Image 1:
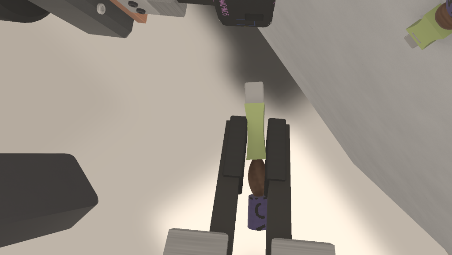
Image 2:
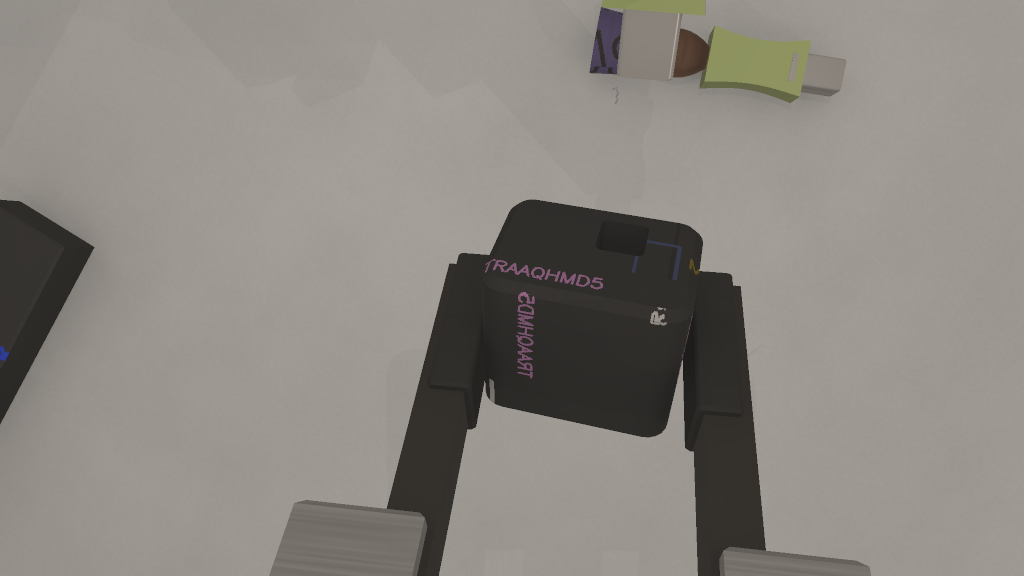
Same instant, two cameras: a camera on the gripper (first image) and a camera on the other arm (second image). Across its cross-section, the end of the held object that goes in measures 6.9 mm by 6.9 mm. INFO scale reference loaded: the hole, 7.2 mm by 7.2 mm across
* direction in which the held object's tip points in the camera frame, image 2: [-0.02, 0.80, 0.60]
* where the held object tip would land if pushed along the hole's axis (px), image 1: (258, 17)

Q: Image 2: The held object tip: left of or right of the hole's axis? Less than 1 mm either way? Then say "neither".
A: neither

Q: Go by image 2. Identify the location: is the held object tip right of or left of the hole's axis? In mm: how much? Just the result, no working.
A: 0 mm
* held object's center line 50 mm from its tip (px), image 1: (259, 215)

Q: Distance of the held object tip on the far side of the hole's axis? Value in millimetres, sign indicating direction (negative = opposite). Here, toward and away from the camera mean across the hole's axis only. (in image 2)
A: 2
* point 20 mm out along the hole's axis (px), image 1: (250, 68)
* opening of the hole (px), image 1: (254, 17)
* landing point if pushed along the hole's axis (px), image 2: (624, 230)
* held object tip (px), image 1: (254, 83)
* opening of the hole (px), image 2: (622, 237)
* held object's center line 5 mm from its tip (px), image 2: (650, 30)

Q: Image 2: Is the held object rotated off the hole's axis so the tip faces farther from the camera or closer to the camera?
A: closer
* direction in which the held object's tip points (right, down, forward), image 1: [-0.04, -1.00, 0.06]

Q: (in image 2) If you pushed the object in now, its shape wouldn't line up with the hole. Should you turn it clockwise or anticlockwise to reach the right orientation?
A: Turn it clockwise.

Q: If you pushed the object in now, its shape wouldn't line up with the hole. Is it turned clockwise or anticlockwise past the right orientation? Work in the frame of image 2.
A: It's turned anticlockwise past it.
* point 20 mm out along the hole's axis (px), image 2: (638, 118)
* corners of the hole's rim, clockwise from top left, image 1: (244, 13), (263, 14), (263, 21), (245, 20)
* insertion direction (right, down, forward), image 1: [0.07, -1.00, 0.04]
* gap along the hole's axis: 26 mm
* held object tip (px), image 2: (645, 69)
